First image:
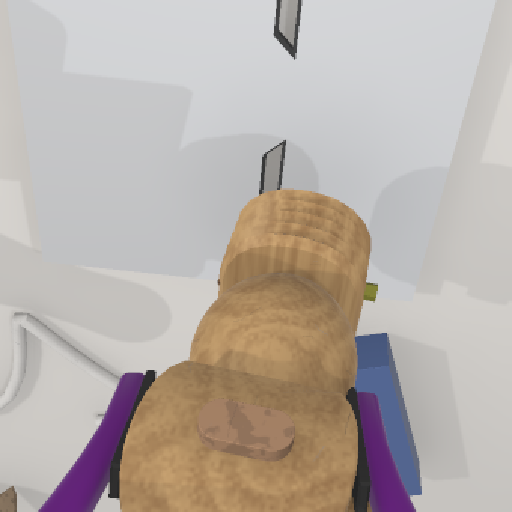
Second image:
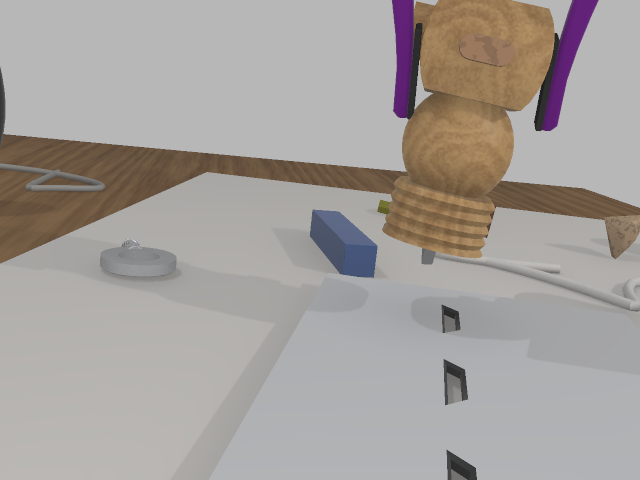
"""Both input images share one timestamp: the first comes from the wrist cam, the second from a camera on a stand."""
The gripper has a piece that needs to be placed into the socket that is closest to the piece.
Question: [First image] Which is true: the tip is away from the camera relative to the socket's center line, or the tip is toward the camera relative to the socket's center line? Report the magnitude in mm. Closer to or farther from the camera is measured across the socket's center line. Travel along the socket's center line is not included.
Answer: away, 0.2 mm
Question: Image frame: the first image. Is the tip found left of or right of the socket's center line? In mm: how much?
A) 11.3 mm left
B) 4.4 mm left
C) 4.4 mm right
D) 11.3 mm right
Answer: D
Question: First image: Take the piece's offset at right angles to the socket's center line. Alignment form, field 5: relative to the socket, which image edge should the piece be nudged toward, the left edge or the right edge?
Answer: Left edge
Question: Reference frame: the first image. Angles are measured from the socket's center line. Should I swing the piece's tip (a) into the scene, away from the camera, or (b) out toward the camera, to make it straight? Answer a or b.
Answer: a
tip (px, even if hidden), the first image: (305, 239)
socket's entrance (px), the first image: (270, 186)
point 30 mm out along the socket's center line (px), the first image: (259, 258)
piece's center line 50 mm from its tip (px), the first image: (264, 399)
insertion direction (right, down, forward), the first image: [0.03, -0.57, 0.82]
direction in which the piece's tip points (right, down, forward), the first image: [0.16, -0.58, 0.80]
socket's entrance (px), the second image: (450, 319)
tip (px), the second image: (426, 257)
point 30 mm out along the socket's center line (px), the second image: (463, 236)
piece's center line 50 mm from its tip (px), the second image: (464, 117)
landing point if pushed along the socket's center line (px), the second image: (418, 314)
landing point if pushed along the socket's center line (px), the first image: (308, 191)
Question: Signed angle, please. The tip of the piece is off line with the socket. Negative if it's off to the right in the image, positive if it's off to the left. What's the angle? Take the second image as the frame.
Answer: 7.0°
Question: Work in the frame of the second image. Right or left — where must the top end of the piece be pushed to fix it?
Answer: It must be pushed to the left.
